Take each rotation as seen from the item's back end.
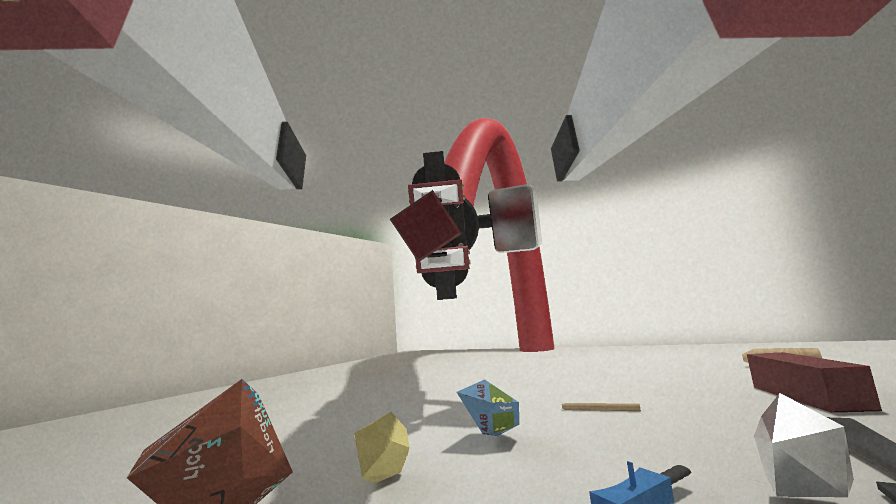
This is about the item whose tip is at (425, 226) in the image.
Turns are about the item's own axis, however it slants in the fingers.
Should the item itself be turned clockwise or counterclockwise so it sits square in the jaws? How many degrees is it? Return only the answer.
counterclockwise, 28.3 degrees
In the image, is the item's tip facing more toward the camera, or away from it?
toward
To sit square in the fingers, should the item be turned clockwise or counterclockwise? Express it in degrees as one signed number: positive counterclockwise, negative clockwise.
+28.3
